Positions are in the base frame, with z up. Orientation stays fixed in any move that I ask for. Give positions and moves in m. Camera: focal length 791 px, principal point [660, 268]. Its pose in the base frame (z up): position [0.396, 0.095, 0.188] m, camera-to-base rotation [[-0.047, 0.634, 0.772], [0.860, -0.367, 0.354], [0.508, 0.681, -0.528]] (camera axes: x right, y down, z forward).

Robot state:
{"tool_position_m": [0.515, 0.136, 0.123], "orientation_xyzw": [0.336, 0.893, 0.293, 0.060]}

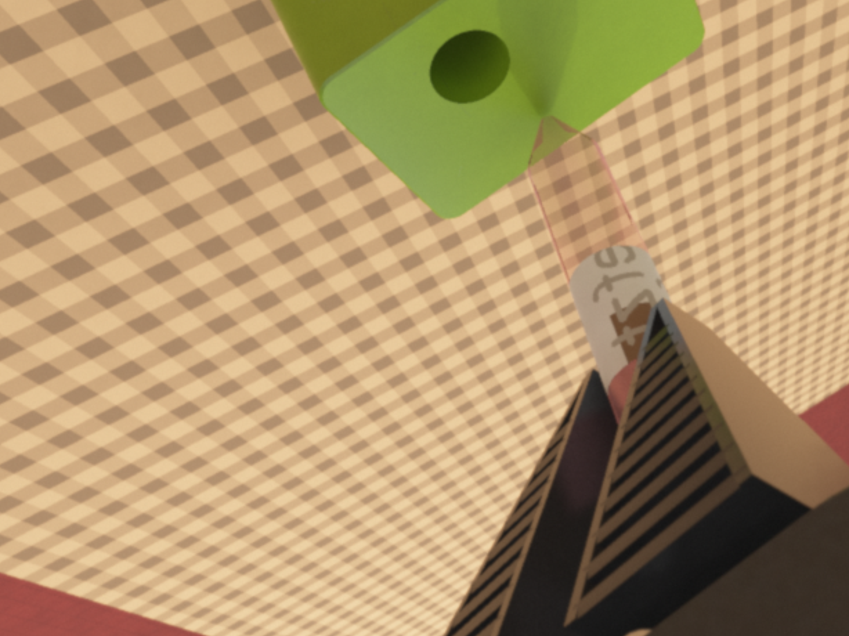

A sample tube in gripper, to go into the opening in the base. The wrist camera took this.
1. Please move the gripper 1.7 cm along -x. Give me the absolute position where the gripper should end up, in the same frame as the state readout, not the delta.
[0.498, 0.136, 0.123]

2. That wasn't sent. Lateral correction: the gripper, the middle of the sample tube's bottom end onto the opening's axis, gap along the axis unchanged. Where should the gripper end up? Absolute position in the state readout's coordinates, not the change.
[0.496, 0.121, 0.123]
